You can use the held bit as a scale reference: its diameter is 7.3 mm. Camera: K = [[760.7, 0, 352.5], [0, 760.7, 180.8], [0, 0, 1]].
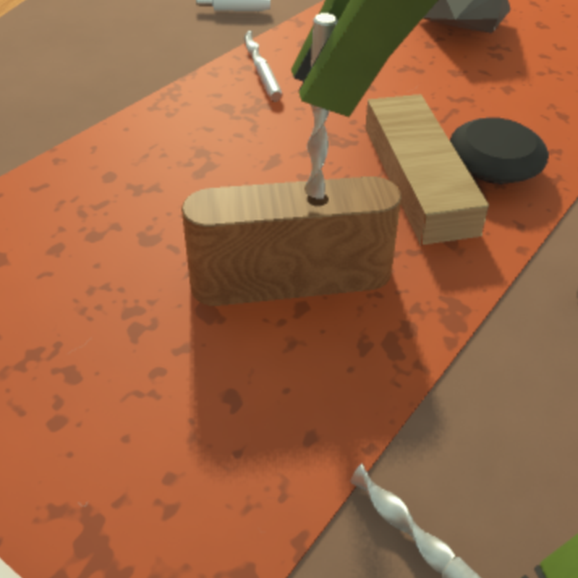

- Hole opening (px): [317, 199]
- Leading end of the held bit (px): [314, 194]
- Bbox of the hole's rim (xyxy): [306, 192, 328, 206]
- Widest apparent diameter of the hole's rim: 22 px
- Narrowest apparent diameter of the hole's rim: 14 px
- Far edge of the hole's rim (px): [317, 192]
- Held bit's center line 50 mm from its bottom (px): [322, 68]
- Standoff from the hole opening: 4.1 mm
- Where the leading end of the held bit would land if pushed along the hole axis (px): [314, 203]
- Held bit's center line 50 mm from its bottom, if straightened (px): [318, 70]
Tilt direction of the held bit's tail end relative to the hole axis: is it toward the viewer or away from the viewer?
Away
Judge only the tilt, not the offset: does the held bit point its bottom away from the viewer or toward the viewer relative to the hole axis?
Toward
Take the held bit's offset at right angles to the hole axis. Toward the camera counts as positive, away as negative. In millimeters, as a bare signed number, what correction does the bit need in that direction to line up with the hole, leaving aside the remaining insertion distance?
-2.4
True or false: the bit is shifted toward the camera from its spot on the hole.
True
